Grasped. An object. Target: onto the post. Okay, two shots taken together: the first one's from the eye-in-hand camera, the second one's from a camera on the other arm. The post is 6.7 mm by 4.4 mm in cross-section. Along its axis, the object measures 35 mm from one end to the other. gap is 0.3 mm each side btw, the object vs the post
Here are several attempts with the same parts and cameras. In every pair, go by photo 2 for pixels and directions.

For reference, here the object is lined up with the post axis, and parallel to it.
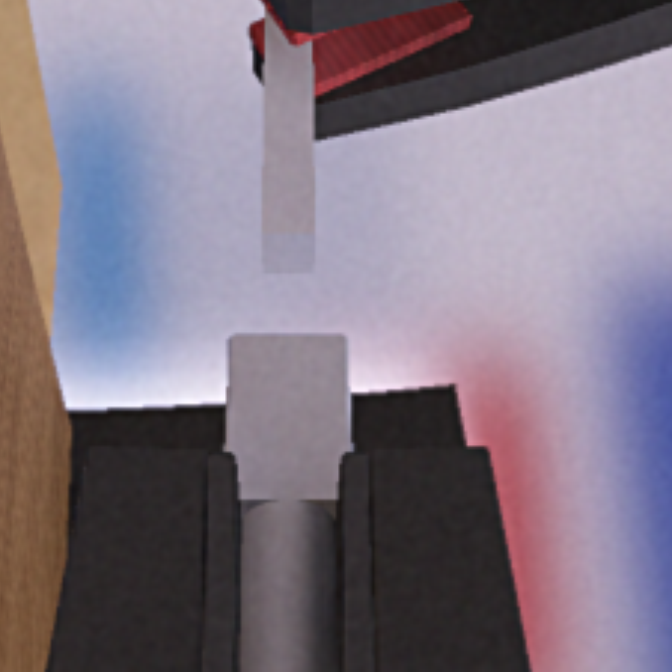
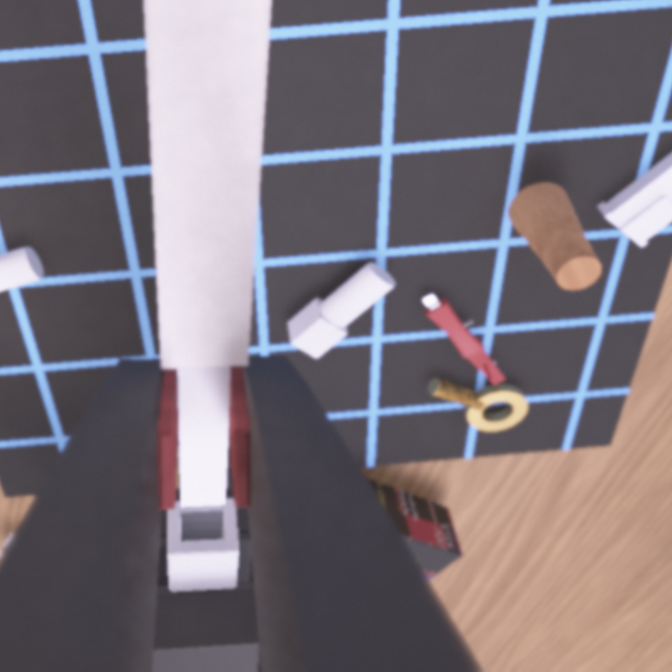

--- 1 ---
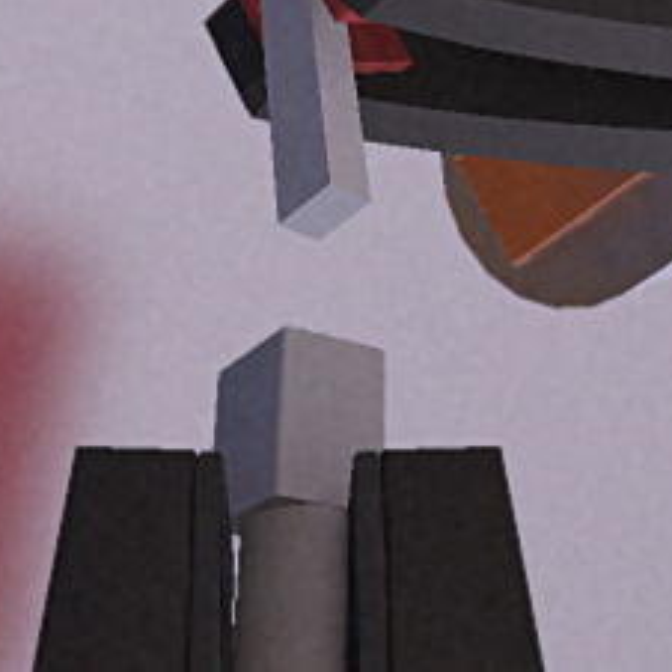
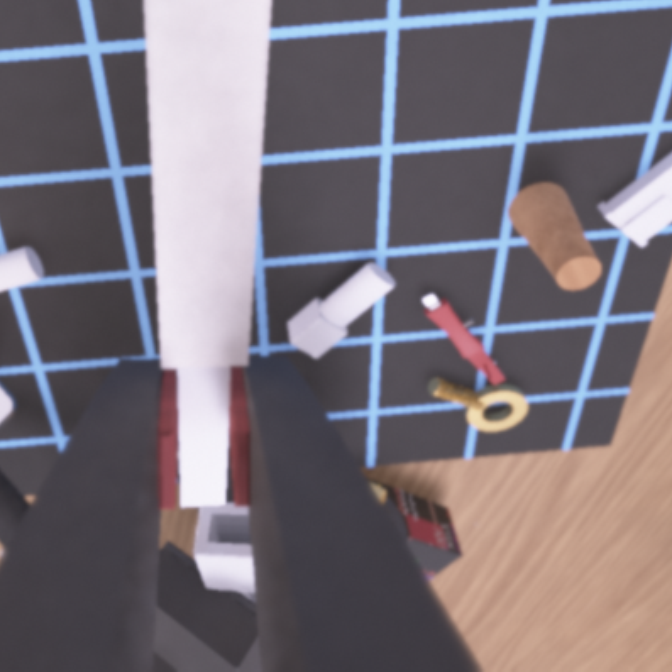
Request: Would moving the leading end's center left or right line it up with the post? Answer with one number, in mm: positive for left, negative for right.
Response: 4.7
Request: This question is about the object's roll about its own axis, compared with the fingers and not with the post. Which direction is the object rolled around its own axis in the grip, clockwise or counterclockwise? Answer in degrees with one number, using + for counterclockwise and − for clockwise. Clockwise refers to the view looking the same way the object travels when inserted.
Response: -29
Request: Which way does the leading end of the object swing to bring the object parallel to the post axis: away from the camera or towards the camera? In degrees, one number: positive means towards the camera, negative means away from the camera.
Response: -1
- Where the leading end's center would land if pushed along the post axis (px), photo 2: (232, 491)

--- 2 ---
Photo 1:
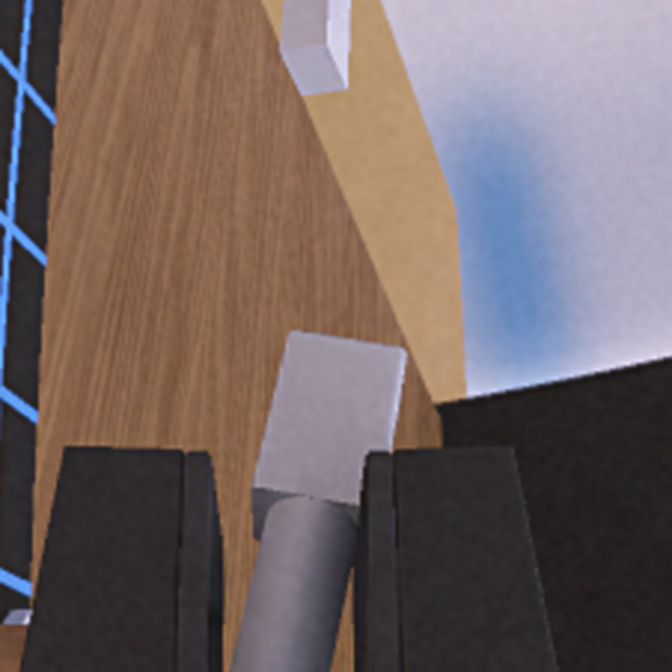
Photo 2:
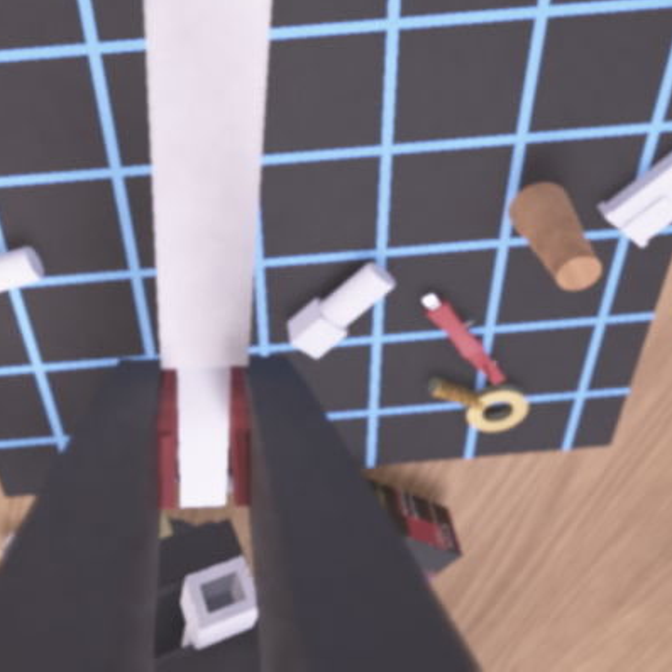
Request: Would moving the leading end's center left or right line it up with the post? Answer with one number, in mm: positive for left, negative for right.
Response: 3.8
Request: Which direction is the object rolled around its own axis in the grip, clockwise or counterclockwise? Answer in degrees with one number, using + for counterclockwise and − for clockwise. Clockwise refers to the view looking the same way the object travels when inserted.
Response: 0
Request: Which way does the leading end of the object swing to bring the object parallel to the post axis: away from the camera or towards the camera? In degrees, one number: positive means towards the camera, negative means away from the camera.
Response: -7
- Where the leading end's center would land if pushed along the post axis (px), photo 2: (226, 508)

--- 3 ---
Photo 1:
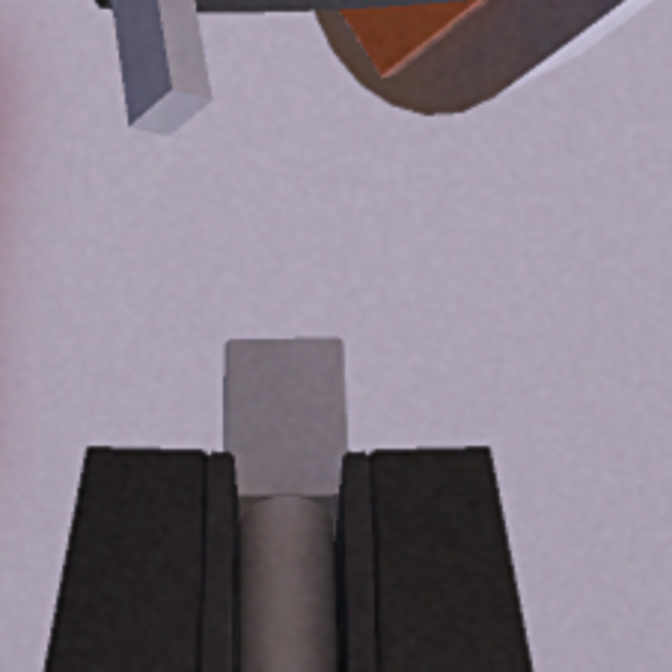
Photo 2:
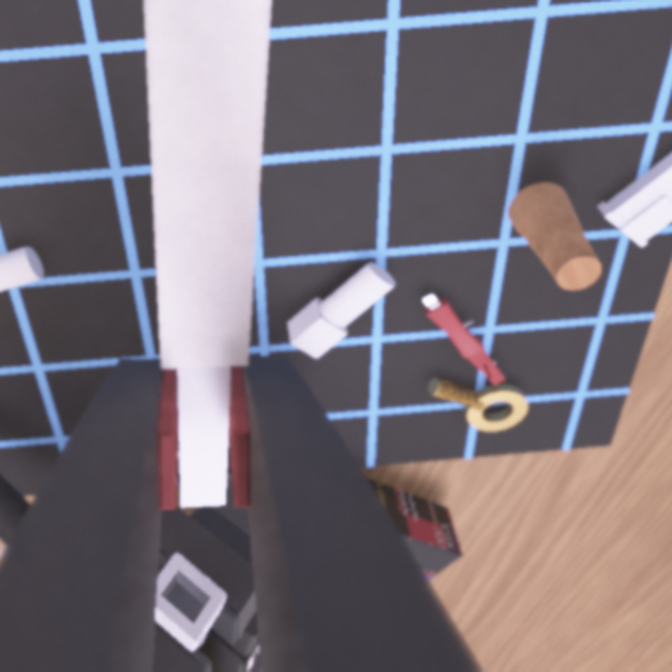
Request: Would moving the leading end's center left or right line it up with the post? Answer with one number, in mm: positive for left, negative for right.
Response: -2.9
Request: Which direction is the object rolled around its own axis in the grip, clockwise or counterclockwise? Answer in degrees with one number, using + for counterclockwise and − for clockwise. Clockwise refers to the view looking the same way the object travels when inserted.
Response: 1
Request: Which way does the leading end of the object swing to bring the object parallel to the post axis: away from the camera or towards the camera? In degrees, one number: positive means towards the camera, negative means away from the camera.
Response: -14
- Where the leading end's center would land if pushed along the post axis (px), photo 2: (184, 522)
